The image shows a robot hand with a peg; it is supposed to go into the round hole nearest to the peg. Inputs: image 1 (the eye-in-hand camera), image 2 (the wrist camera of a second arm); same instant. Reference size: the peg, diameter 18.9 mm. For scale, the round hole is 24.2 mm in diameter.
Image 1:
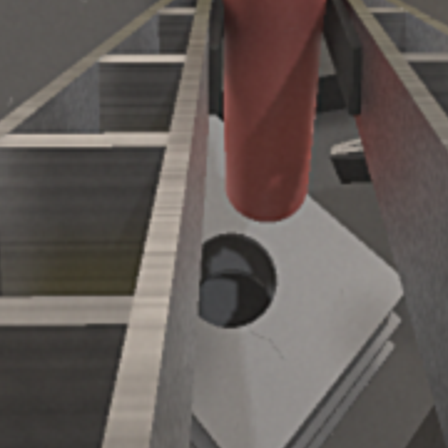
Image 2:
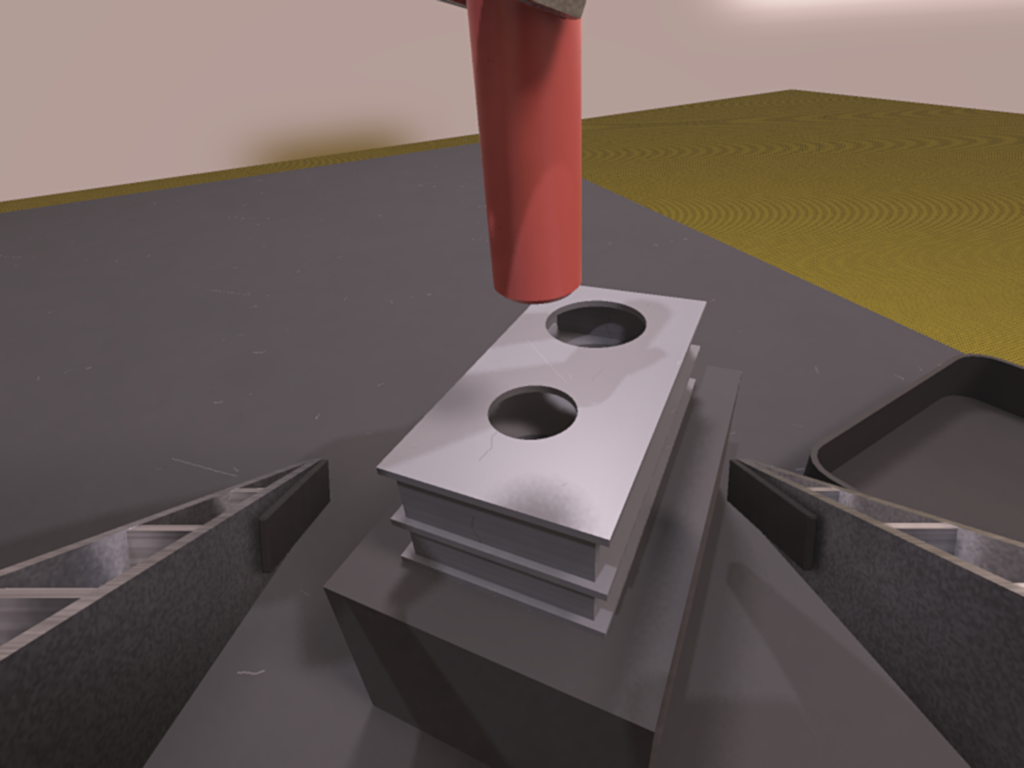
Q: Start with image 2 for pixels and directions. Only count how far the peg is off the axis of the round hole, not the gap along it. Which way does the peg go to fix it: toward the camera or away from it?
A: Away from the camera, 8 mm.
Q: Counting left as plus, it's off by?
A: -3 mm
